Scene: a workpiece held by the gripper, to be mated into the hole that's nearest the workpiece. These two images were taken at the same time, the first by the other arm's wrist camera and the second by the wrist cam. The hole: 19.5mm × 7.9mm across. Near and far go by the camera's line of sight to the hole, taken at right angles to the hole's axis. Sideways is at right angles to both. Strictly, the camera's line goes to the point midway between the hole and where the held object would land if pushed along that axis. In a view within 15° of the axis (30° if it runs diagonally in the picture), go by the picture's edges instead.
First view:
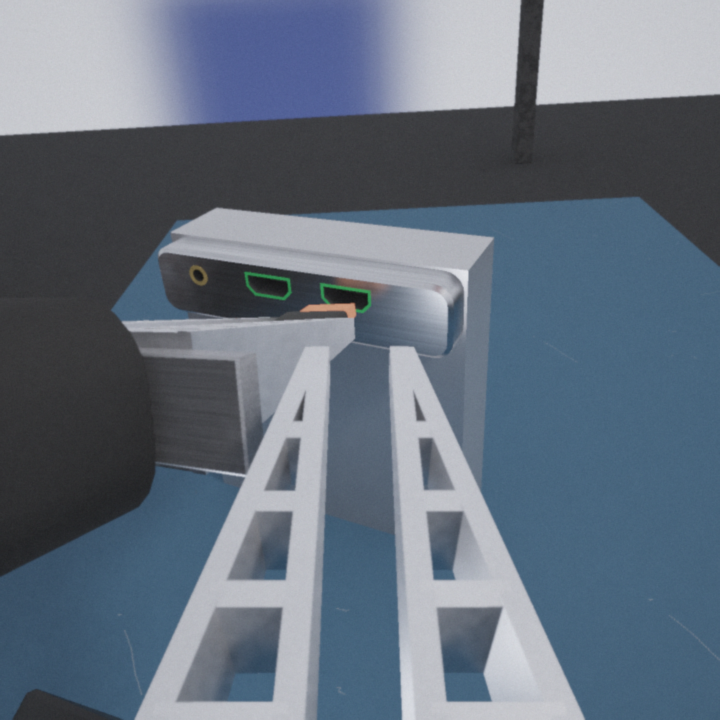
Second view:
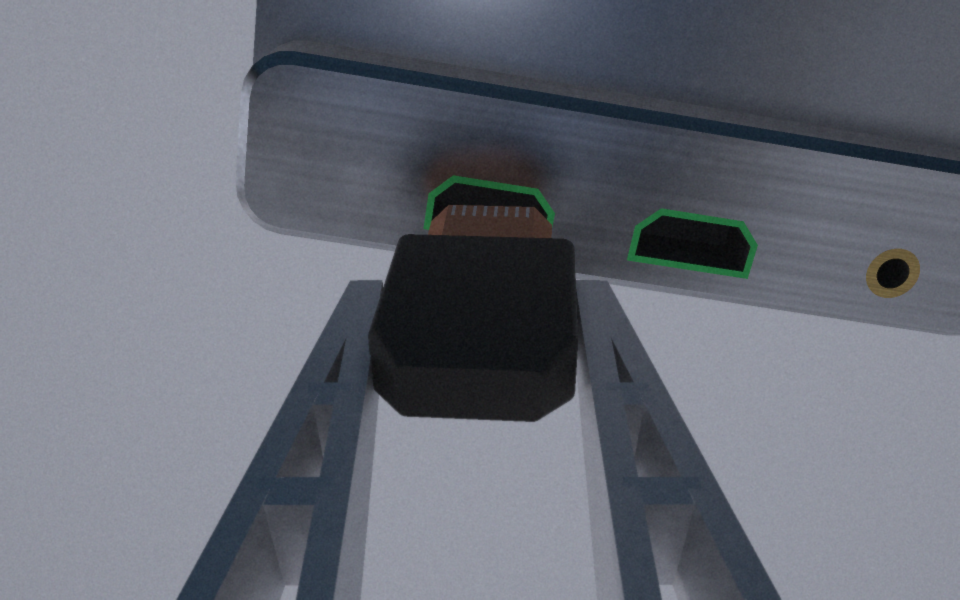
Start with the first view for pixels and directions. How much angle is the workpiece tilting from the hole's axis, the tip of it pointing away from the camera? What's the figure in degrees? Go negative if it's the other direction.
8
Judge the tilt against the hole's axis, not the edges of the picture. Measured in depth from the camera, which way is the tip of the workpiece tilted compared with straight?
Away from the camera
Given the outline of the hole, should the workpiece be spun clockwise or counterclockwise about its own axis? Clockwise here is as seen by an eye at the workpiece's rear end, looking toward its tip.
clockwise
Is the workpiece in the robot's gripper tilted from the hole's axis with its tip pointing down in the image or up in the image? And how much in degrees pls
down, 4 degrees
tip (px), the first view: (333, 313)
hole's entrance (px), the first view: (345, 298)
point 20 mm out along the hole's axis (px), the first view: (321, 321)
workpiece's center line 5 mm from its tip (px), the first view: (327, 317)
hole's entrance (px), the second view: (490, 210)
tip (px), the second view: (491, 226)
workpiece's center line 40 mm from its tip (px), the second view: (471, 375)
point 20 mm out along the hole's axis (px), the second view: (492, 251)
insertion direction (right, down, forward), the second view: [0.00, -0.40, 0.92]
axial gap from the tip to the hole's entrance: 11.3 mm
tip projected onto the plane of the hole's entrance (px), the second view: (490, 204)
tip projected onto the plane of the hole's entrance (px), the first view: (346, 301)
